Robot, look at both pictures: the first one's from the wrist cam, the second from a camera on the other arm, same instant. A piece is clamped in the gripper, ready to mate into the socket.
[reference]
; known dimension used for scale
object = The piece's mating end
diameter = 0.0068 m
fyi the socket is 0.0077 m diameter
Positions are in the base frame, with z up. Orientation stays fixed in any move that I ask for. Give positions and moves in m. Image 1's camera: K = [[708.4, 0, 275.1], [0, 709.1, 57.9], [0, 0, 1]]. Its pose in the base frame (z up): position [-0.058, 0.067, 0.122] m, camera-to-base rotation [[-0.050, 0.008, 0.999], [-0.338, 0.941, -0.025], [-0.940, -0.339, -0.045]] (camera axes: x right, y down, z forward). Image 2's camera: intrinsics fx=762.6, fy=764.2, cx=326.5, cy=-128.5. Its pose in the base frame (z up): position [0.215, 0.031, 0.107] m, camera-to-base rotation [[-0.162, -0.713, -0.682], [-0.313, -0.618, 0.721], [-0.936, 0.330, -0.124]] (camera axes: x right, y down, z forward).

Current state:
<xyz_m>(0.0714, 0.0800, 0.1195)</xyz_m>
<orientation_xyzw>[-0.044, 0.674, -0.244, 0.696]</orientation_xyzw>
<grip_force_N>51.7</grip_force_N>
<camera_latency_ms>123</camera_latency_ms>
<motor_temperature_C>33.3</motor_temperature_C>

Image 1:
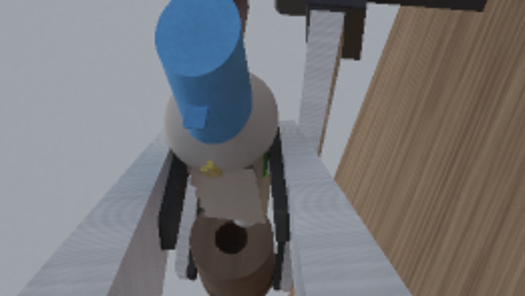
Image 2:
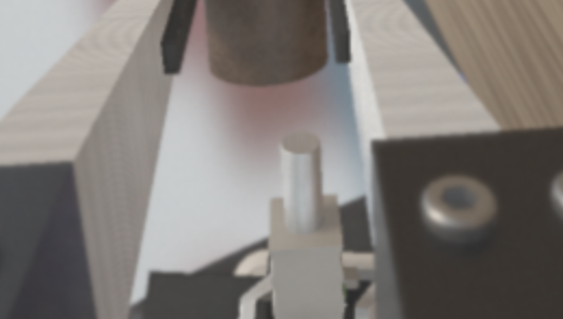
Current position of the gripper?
(0.0714, 0.0800, 0.1195)
